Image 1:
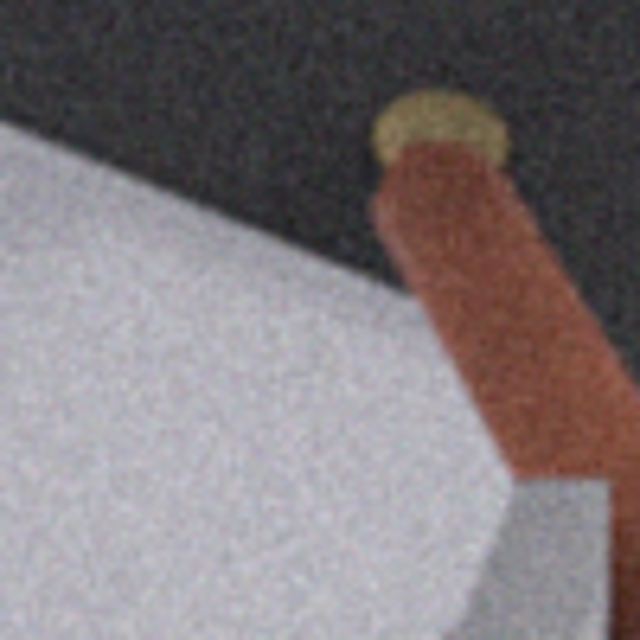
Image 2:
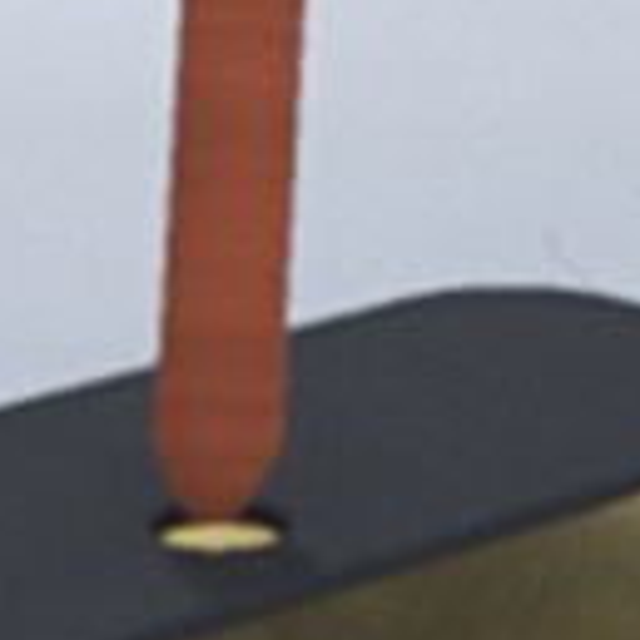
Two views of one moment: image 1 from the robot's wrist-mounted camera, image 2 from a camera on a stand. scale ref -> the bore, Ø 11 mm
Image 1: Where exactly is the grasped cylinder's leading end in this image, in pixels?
[415, 158]
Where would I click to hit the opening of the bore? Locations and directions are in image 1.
[440, 152]
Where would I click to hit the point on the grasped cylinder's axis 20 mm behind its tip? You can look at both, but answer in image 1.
[496, 297]
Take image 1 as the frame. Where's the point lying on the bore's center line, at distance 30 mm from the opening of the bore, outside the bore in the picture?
[411, 403]
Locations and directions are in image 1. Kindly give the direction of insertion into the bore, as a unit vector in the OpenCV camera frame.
[0.00, -0.60, 0.80]
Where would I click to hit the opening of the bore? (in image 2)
[219, 523]
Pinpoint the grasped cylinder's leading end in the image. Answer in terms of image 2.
[211, 520]
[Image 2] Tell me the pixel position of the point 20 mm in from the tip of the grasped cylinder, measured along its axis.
[226, 277]
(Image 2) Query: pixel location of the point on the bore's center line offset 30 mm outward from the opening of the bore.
[214, 166]
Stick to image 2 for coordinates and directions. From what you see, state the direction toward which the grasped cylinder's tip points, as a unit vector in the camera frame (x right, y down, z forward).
[-0.06, 1.00, -0.05]
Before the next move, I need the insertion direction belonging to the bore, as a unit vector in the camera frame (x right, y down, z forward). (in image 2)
[0.04, 0.95, 0.31]
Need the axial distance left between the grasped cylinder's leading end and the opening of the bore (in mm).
0.8
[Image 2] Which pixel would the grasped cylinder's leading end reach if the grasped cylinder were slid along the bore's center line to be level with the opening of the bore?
[211, 530]
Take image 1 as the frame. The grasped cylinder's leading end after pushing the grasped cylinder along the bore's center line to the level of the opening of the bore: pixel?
[416, 152]
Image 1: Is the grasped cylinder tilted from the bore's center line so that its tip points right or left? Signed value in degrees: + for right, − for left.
-21
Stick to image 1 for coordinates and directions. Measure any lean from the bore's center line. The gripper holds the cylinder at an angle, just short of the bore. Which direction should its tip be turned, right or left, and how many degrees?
Right, 21 degrees
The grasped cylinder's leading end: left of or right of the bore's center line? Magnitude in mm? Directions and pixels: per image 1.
1.9 mm left
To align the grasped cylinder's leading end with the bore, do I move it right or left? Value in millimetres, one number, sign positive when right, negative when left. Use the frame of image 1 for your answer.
1.9
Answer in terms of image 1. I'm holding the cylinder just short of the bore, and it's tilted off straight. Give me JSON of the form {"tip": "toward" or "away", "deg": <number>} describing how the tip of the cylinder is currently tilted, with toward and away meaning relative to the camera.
{"tip": "away", "deg": 6}
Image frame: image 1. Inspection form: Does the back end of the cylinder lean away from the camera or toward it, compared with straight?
The back end leans 6° toward the camera.
